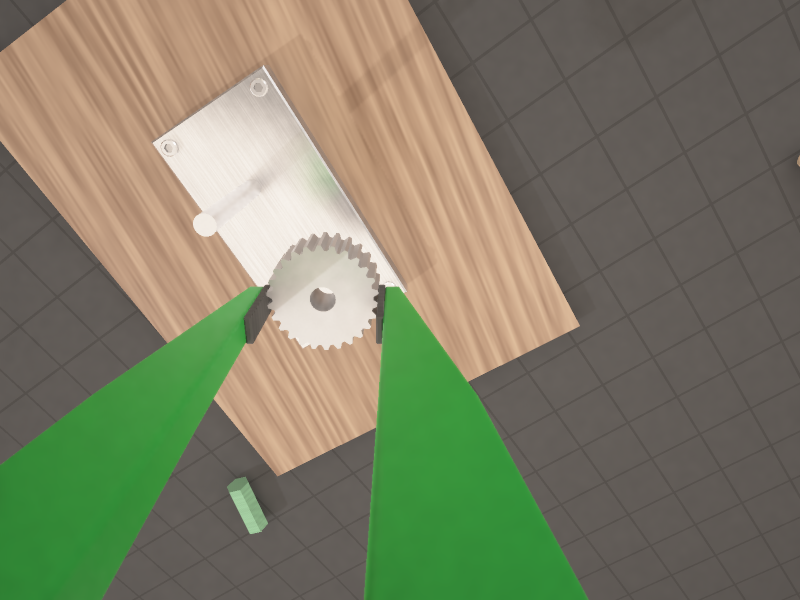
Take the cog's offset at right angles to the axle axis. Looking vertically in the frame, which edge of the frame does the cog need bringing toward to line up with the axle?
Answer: The top edge
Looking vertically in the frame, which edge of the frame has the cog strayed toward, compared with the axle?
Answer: The bottom edge
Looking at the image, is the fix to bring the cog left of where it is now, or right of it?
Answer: The fix is to bring it left.
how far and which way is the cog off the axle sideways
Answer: 36.8 mm right
